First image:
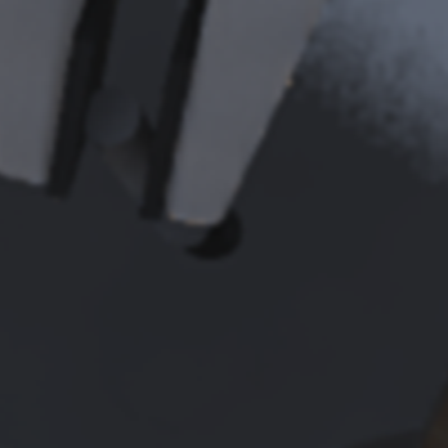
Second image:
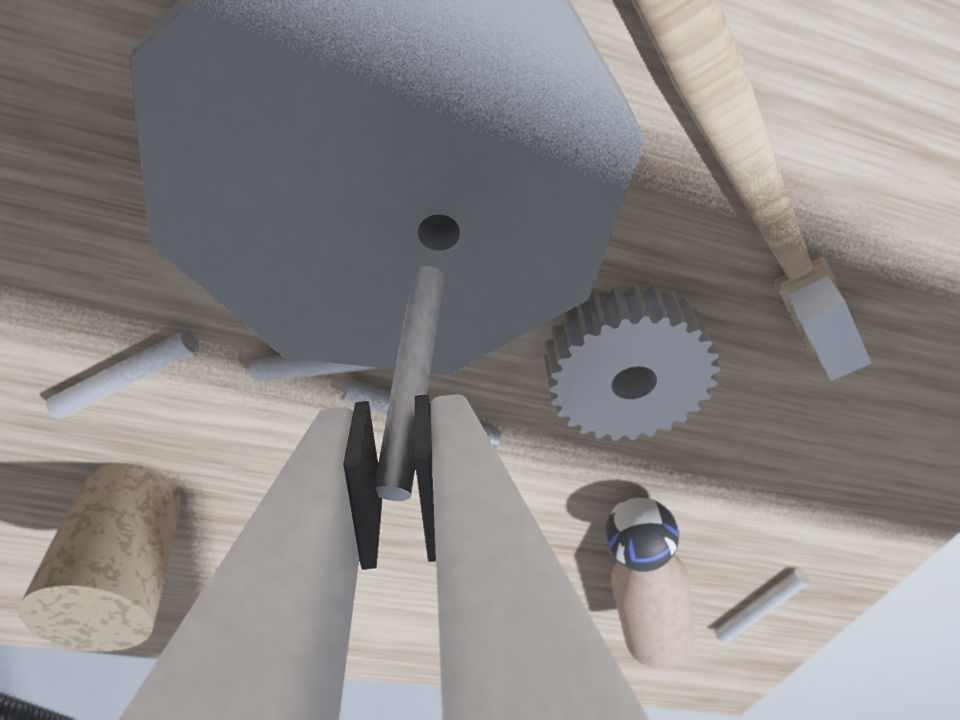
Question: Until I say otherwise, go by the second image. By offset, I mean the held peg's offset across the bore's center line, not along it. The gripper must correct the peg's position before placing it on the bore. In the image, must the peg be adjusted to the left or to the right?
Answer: To the right

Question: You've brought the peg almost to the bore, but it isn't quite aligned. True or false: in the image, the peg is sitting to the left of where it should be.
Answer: True

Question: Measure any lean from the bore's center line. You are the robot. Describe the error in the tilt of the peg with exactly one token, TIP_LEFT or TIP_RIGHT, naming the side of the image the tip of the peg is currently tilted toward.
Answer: TIP_RIGHT

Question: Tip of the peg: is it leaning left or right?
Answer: Right.

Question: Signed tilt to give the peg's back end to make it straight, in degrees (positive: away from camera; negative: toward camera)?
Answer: -16°

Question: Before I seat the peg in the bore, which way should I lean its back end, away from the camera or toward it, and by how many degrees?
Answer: Toward the camera, by 16 degrees.

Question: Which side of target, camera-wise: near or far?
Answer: Far.

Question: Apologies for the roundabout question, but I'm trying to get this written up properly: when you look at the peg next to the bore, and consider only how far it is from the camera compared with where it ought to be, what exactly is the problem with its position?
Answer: It's too far from the camera
